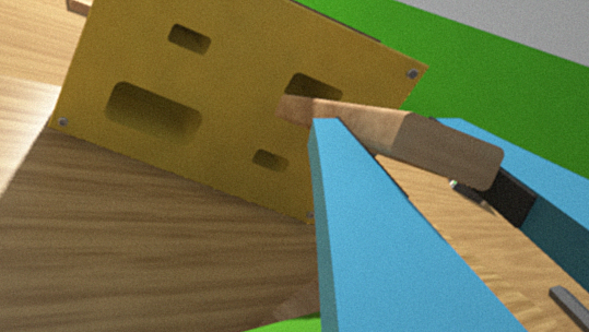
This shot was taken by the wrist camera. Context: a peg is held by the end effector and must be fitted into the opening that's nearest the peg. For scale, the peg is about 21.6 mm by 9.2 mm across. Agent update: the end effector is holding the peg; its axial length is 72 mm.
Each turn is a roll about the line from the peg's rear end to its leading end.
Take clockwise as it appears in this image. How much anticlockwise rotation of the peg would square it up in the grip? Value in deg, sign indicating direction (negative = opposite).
22
